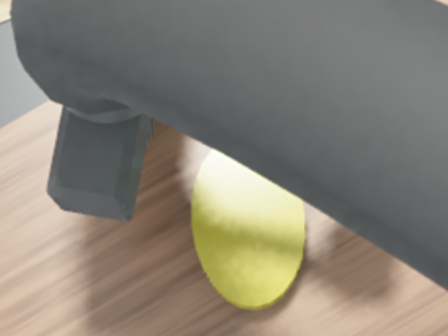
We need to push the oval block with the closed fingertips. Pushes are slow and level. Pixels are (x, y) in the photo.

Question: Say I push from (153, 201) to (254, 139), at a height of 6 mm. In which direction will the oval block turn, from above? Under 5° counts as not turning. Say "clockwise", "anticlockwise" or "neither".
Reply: clockwise
